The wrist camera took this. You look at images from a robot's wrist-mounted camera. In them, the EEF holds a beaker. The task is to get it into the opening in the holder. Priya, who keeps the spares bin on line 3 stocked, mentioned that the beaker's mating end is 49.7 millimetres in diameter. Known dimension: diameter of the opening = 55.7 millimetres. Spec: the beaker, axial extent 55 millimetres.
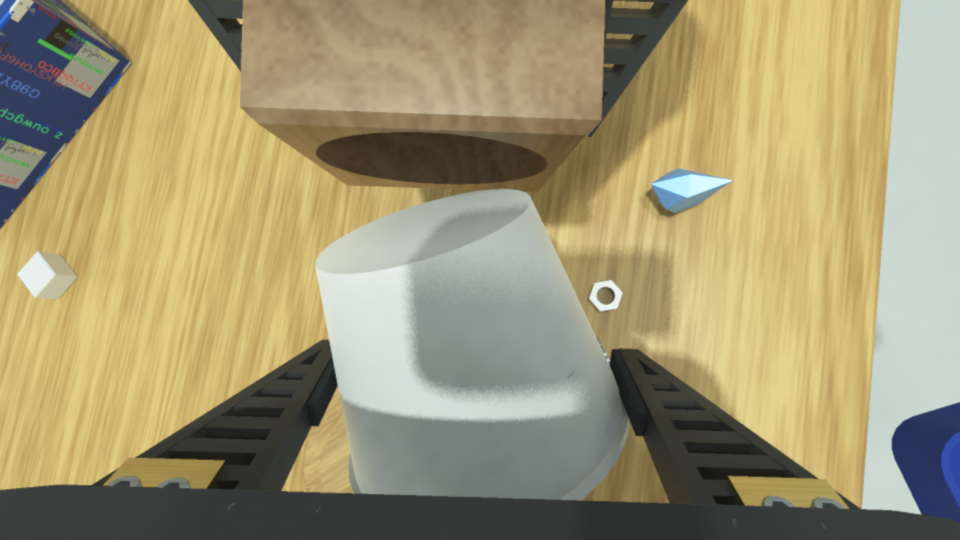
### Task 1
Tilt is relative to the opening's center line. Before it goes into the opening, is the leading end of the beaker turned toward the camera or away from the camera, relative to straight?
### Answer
toward
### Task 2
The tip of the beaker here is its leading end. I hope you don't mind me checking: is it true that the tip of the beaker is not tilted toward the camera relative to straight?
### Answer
No
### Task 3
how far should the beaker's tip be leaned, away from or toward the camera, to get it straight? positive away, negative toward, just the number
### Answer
+20°
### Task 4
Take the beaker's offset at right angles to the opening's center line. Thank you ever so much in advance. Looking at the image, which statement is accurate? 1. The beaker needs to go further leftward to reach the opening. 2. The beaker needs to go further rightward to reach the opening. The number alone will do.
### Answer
2
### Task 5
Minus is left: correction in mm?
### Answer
2 mm
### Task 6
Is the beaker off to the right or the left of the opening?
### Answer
It's off to the left.
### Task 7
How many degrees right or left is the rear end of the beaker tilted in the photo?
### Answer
19° right.
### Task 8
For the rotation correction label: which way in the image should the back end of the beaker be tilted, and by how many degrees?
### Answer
Left, 19°
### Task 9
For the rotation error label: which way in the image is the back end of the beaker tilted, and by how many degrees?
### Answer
Right, 19°
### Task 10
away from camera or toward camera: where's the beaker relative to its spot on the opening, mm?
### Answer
toward camera, 10 mm
